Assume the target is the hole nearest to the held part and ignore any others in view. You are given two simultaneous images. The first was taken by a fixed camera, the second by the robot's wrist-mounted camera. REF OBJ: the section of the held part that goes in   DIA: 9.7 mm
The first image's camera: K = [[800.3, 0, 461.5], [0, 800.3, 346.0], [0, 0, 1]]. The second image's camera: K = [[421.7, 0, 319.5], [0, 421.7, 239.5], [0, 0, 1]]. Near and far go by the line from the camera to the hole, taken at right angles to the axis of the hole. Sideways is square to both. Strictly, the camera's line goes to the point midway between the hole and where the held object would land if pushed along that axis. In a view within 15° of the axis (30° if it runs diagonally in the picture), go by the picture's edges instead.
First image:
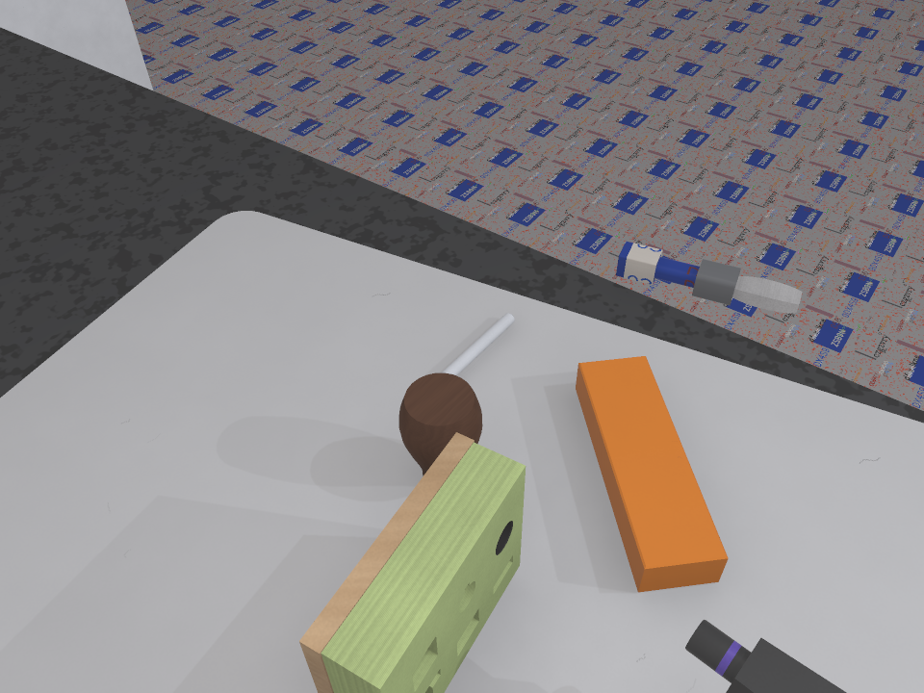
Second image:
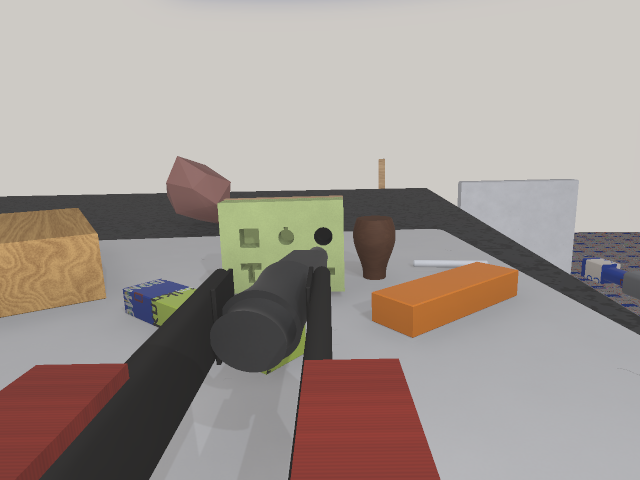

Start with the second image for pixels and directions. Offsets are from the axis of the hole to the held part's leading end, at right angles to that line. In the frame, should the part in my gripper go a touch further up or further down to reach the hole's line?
down

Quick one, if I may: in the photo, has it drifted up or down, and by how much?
Up, 2 mm

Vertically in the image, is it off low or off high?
High

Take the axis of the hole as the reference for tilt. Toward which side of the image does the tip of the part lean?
Right

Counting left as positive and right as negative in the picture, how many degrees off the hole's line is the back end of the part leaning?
11°

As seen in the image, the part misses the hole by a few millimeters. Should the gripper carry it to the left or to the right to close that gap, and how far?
To the right, 2 mm

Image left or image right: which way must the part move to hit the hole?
Image right

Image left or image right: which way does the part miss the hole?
Image left

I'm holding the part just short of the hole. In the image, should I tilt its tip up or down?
Down
